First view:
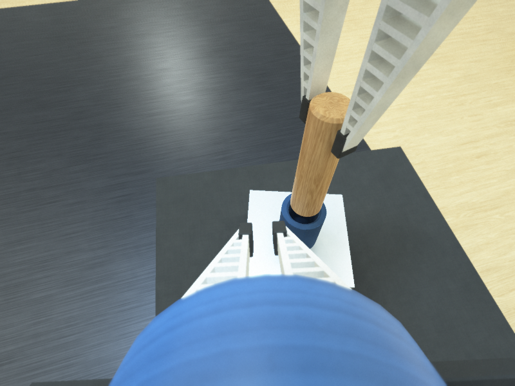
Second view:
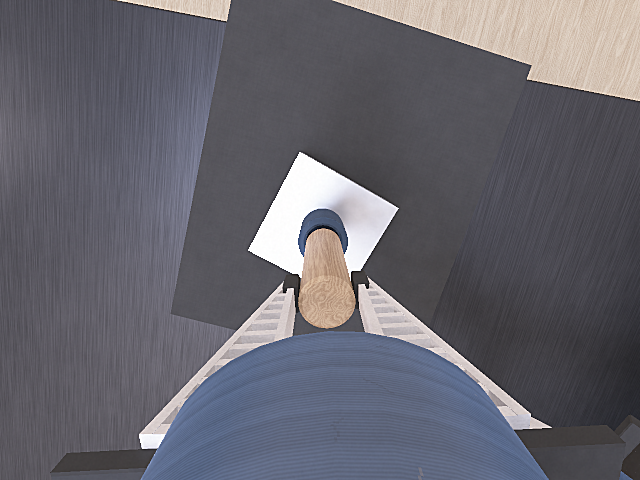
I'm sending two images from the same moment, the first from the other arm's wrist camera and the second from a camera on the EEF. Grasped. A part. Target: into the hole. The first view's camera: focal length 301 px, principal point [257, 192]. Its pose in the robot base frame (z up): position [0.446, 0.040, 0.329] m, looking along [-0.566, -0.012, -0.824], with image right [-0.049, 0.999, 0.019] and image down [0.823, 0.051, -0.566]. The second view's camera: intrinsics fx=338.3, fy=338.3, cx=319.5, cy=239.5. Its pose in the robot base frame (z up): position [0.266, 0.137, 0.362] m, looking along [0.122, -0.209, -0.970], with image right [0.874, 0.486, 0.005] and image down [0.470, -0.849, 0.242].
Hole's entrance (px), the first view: [304, 209]
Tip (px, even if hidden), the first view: [305, 204]
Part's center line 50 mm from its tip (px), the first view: [315, 168]
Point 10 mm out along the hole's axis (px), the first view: [305, 203]
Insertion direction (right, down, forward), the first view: [-0.02, 0.57, 0.82]
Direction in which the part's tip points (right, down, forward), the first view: [-0.02, 0.57, 0.82]
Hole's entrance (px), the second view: [323, 242]
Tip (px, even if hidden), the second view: [323, 245]
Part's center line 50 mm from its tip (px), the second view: [324, 265]
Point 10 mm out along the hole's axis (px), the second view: [323, 245]
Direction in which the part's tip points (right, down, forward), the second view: [-0.01, -0.24, 0.97]
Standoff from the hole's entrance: 8.7 mm
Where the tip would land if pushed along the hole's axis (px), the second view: [323, 242]
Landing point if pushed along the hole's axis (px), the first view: [304, 209]

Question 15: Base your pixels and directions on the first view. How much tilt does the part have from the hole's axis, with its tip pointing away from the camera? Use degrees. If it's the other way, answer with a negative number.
0

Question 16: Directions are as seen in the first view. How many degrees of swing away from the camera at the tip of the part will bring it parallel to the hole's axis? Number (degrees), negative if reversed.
0

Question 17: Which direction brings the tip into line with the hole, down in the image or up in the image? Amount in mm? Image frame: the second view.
0.0 mm
